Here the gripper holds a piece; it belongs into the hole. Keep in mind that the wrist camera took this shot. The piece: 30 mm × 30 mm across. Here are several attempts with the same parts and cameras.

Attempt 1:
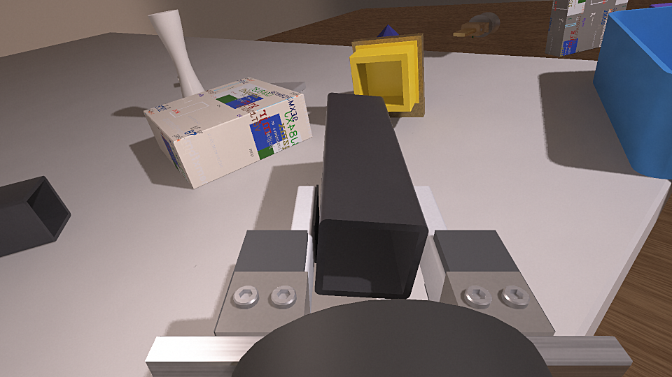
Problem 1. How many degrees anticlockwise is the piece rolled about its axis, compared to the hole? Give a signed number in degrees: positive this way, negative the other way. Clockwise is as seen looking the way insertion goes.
-14
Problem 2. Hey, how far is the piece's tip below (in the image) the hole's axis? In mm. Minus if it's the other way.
0
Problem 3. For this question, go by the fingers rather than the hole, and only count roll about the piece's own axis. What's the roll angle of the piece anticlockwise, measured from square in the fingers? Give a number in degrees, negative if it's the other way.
-5

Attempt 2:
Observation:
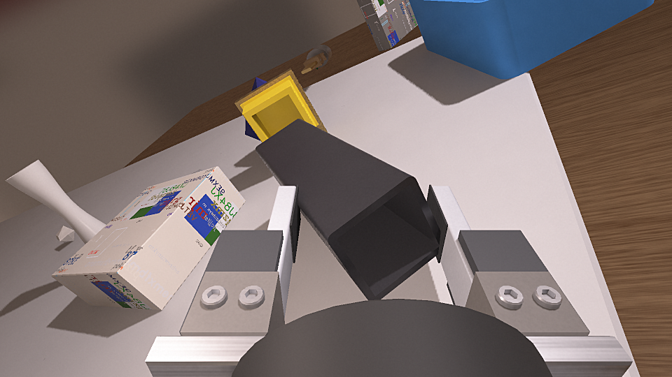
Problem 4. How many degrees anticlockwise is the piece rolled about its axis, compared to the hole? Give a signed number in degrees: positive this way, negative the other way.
0
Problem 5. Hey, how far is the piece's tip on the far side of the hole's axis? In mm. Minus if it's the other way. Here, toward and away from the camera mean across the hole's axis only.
-2
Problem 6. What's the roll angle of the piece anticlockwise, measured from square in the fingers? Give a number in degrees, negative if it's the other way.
30
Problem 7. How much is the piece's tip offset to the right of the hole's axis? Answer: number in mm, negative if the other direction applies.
4

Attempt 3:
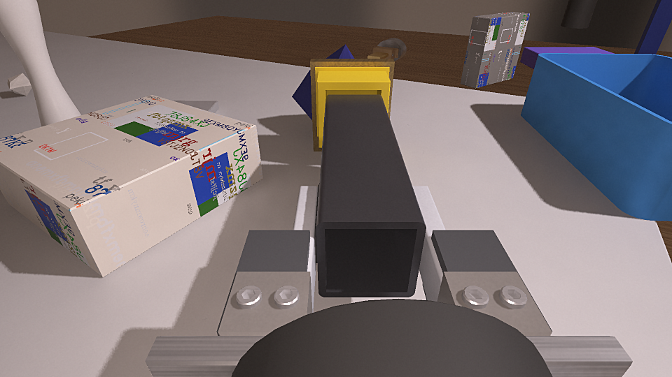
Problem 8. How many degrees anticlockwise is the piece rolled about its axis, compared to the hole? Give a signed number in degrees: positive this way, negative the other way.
0
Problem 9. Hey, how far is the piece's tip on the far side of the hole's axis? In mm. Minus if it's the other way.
0
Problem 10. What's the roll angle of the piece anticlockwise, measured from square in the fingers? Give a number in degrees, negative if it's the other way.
0
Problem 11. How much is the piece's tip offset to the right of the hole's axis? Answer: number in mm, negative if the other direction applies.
0
